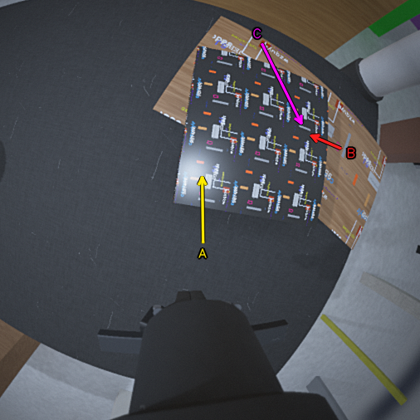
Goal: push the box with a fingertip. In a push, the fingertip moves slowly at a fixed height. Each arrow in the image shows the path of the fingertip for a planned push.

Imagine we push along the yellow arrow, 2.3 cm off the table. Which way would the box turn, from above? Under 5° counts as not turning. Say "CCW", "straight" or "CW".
CW
